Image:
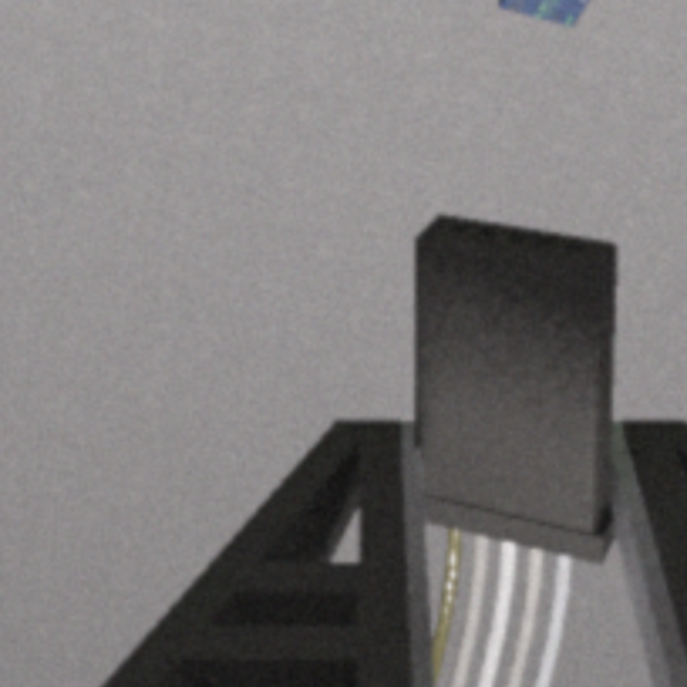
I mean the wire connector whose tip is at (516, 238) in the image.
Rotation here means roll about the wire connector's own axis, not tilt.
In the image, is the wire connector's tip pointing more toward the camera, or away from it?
toward

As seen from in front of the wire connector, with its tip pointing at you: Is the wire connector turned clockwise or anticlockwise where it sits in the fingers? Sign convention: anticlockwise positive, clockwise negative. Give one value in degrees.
-23

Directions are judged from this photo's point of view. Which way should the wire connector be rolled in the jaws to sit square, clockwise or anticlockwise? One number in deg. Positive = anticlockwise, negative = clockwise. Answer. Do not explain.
+23

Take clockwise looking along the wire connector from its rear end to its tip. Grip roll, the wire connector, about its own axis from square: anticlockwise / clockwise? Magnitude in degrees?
anticlockwise, 23 degrees
